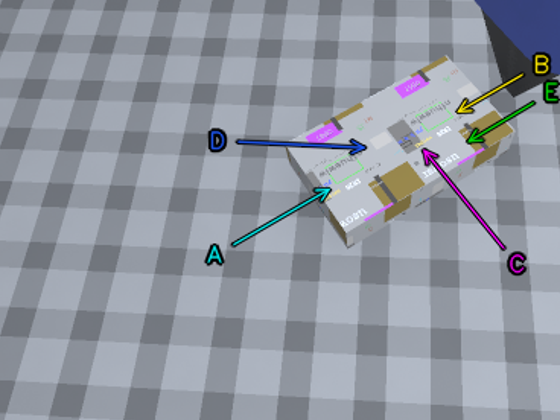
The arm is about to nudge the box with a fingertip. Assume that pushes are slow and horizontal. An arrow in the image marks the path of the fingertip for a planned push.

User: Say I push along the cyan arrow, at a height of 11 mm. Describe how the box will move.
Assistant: It slides along with almost no turn.
